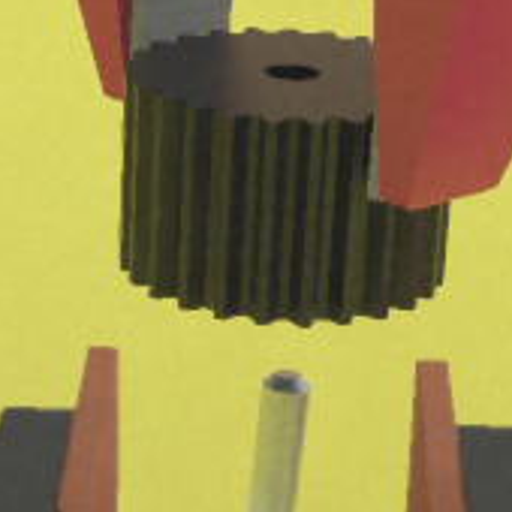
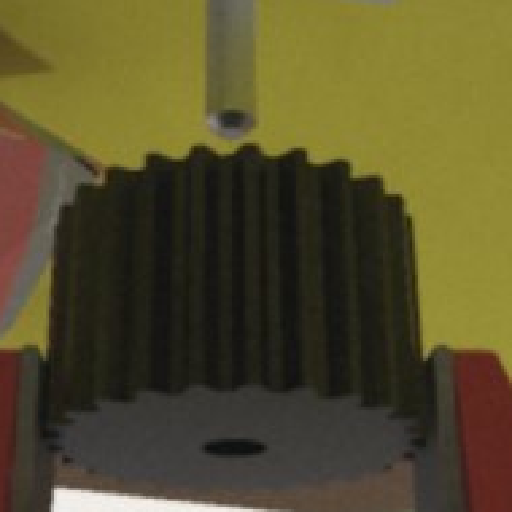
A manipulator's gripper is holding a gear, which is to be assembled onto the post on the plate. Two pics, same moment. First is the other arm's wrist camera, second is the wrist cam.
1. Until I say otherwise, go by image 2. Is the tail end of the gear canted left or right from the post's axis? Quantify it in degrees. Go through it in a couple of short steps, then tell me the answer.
Leading end at (233, 238)
20 mm back along its center line: (234, 415)
If it were straight, that would be at (234, 420)
The difference has a component of 0.4 px left
At about 9.86 px/mm, that's 0.4 / 9.86 = 0.0 mm
Its tail end leans asin(0.0 / 20) = 0° that way
So: 0°
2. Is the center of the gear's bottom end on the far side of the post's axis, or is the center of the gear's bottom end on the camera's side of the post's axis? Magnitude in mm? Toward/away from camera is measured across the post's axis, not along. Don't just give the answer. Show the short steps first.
Image 2: leading end at (233, 238), post at (231, 134)
Image 1: leading end at (281, 265), post at (288, 373)
Let g be the gap along the axis, d the offset away from image 2's camera, and s the offset to the right in image 2
s ≈ 0.1 mm
In image 2 it looks 11.0 mm out along the axis: 0.89 g + 0.46 d = 11.0
In image 1 it looks -2.4 mm across the axis (right is positive): 0.67 d - 0.74 s = -2.4
Solving: g = 14.2 mm, d = -3.5 mm
So: camera's side, 3.5 mm
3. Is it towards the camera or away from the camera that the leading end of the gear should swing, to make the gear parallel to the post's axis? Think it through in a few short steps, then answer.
Leading end at (233, 238)
20 mm back along its center line: (234, 415)
If it were straight, that would be at (234, 420)
The difference has a component of 3.7 px towards the camera
At about 2.16 px/mm, that's 3.7 / 2.16 = 1.7 mm
Its tail end leans asin(1.7 / 20) = 5° that way, so its leading end points away from the camera
So: towards
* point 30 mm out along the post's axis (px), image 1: (318, 132)
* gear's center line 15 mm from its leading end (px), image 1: (288, 143)
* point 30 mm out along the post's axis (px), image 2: (233, 388)
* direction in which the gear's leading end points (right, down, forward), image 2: [0.00, -0.92, 0.38]
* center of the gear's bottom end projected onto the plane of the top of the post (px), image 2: (232, 120)
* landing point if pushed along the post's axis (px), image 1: (267, 378)
